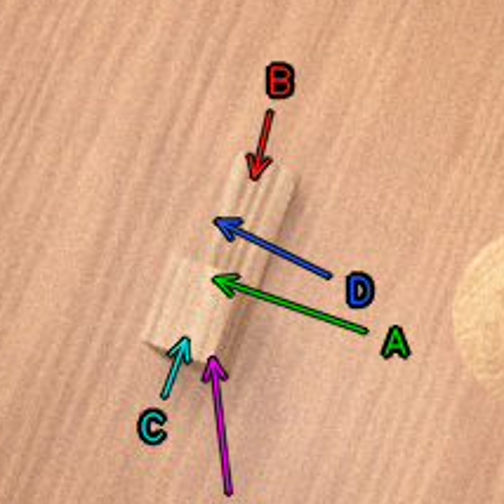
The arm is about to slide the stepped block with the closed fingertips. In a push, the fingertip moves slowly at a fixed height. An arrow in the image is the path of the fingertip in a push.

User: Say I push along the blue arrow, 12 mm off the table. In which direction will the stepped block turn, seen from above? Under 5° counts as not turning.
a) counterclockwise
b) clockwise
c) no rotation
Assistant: a
